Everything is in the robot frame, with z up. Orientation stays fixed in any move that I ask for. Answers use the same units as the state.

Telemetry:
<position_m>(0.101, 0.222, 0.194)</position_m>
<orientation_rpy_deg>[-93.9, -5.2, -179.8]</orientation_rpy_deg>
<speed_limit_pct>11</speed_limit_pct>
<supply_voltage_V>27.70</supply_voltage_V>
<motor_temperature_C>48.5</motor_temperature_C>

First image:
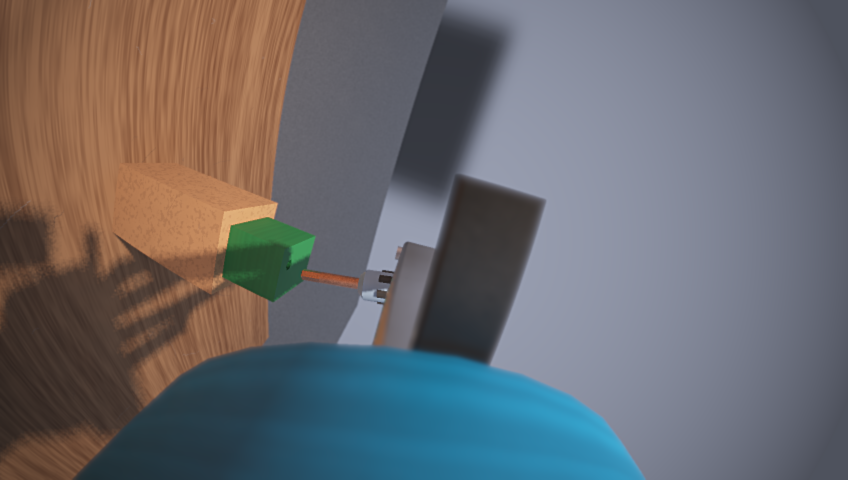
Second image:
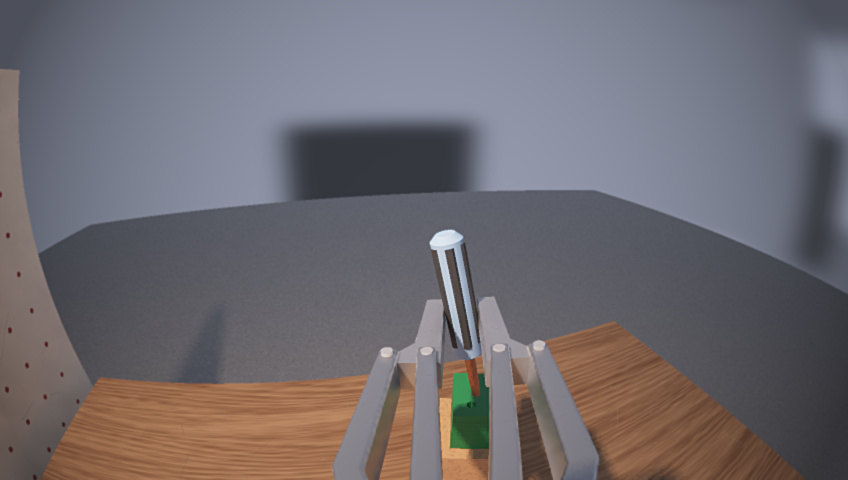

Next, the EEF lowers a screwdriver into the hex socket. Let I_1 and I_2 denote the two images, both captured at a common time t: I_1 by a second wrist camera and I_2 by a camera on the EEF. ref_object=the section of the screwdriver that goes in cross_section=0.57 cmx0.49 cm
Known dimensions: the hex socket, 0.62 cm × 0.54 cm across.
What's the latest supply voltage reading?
27.70 V

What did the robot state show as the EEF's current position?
(0.101, 0.222, 0.194)

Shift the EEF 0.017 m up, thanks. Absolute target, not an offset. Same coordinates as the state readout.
(0.101, 0.222, 0.211)
